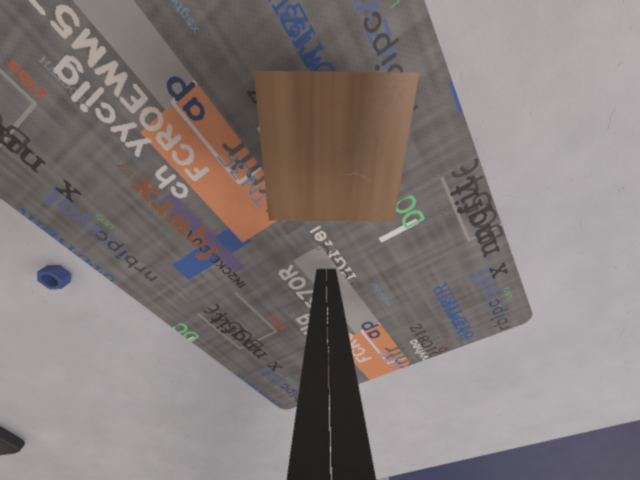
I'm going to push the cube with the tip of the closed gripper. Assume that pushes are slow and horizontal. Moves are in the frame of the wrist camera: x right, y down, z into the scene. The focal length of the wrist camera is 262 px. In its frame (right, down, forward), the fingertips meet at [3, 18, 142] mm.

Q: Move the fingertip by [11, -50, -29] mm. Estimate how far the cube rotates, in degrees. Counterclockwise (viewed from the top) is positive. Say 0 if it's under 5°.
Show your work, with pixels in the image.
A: The push goes from [326, 273] to [353, 168].
In the image, it goes mostly up.
The center of mass is at [331, 143]. Projected to the push's height, it's at [330, 138].
The push's line passes right of the center of mass.
Pushing up, right of the center of mass, turns it counterclockwise.
Answer: 10
